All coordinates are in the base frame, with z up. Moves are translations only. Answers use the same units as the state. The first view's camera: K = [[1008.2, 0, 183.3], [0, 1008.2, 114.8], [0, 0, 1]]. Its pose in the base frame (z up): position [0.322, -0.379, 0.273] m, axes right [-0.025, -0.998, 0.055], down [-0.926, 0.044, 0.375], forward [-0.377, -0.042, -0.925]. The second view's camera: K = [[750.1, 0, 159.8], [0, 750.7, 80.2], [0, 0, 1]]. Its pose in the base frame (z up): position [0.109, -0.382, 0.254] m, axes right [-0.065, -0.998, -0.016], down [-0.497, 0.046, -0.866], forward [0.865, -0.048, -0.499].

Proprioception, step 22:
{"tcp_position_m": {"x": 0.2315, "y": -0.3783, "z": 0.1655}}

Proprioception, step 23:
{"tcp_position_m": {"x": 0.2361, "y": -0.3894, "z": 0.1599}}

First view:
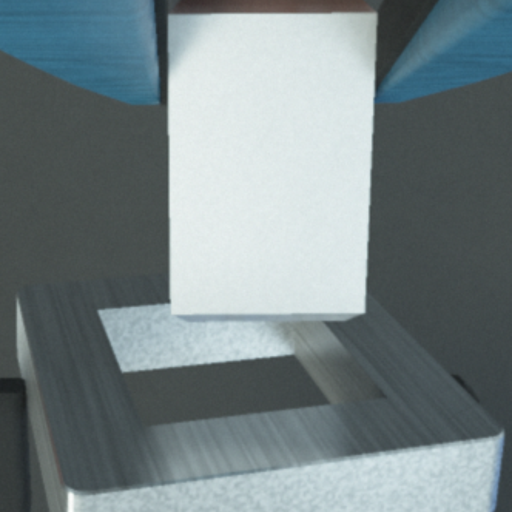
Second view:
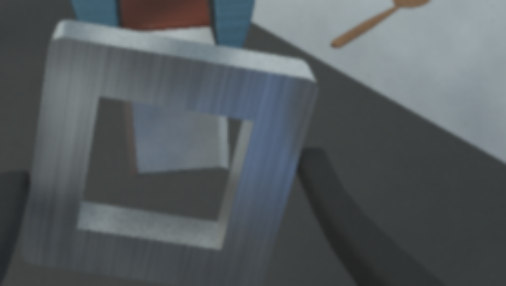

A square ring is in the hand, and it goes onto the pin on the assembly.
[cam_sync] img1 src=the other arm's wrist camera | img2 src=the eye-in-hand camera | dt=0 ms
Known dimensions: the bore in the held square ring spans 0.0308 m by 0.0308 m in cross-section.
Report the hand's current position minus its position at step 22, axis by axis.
{"x": 0.0046, "y": -0.0111, "z": -0.0056}
